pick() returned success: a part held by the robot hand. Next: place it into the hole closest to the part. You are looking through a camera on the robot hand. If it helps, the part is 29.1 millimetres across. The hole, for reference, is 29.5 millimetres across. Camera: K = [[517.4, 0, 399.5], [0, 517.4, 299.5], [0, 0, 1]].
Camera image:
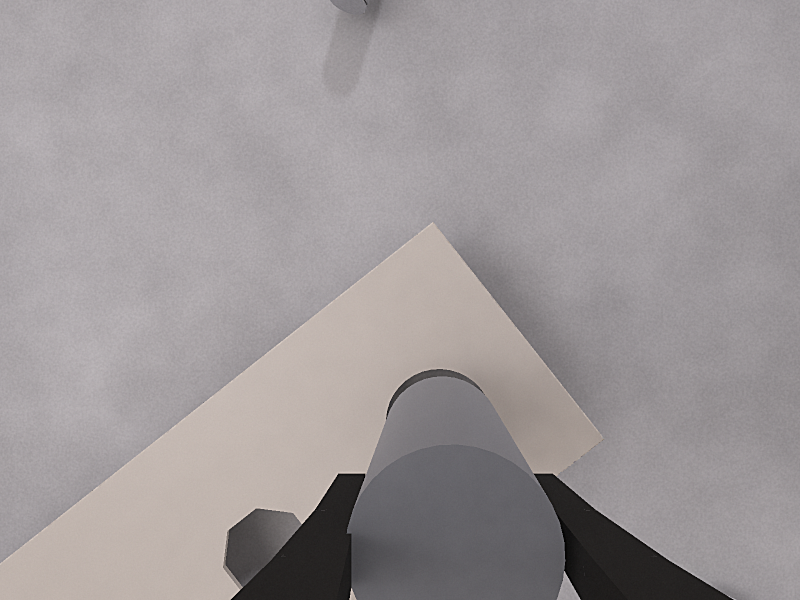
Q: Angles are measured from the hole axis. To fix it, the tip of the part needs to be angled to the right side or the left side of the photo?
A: It needs to be angled to the left side.
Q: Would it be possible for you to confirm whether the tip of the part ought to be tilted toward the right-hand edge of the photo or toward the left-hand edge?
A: It ought to be tilted toward the left-hand edge.
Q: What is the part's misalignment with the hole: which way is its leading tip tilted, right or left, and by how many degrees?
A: Right, 2.1 degrees
